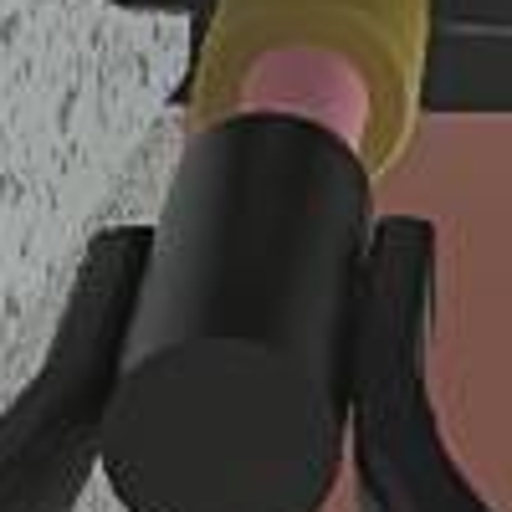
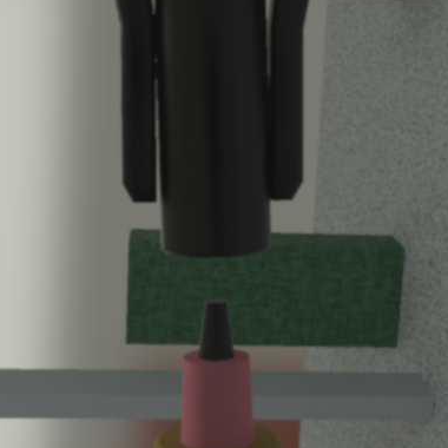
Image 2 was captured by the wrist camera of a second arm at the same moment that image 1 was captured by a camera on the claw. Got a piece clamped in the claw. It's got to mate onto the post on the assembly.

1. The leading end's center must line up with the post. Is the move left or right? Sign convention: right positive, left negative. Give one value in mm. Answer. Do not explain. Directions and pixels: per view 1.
+1
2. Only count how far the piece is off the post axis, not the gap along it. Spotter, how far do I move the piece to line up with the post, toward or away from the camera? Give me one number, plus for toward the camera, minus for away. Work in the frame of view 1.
-2 mm
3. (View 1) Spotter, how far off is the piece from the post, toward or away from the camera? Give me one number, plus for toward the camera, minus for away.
+2 mm
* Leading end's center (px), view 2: (216, 249)
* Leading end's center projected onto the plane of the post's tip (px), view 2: (217, 305)
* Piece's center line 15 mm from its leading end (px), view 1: (247, 319)
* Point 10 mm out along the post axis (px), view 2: (214, 209)
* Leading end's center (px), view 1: (270, 204)
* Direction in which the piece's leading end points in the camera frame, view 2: [0.02, 1.00, 0.07]
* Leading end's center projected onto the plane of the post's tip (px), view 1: (280, 162)
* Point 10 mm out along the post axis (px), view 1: (265, 272)
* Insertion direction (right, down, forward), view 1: [-0.04, -0.32, 0.95]
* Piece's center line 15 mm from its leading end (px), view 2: (213, 107)
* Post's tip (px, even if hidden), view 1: (281, 200)
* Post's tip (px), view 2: (215, 300)
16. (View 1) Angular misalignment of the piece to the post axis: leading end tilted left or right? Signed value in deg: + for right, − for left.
-0.7
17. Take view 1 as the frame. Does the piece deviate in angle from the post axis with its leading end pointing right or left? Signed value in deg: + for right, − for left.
-0.7
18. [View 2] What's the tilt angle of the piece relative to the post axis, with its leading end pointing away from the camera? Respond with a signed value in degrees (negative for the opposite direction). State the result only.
+0.1
